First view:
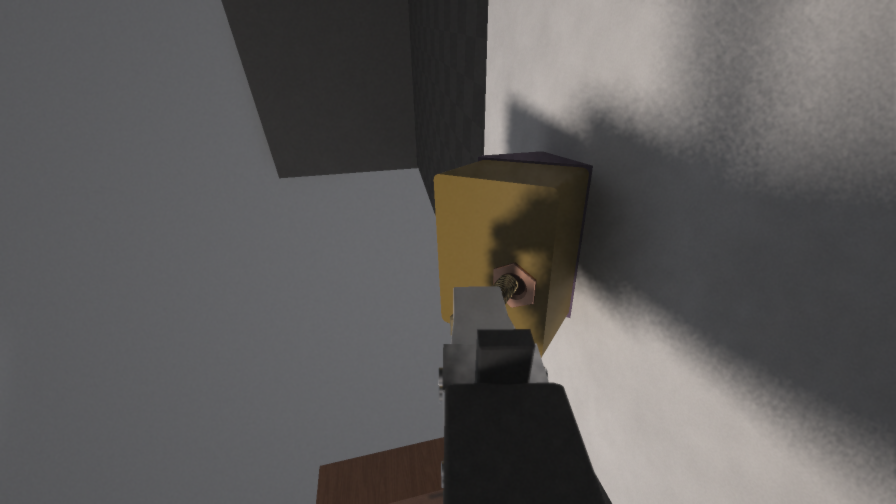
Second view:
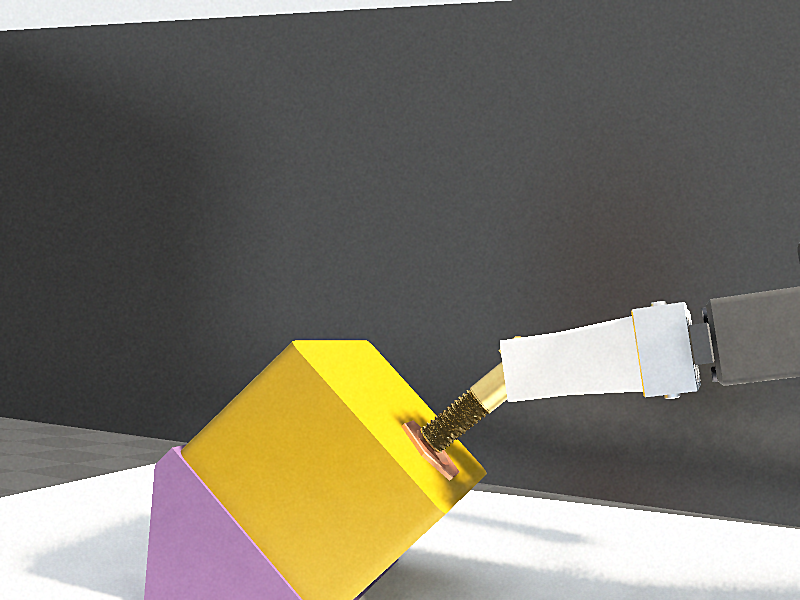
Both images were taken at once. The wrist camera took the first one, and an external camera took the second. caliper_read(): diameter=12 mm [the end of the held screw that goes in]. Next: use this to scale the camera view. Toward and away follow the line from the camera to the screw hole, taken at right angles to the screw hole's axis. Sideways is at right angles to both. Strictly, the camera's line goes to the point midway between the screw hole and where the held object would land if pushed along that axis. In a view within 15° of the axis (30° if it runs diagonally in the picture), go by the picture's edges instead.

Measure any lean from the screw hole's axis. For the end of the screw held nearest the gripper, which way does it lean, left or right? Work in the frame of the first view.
right
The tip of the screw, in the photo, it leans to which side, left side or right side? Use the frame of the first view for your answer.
left
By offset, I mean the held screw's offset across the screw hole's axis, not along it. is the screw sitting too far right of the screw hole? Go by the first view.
no
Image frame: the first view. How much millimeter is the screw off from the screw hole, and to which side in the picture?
3 mm to the left
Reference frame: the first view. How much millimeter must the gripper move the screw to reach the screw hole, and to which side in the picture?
3 mm to the right
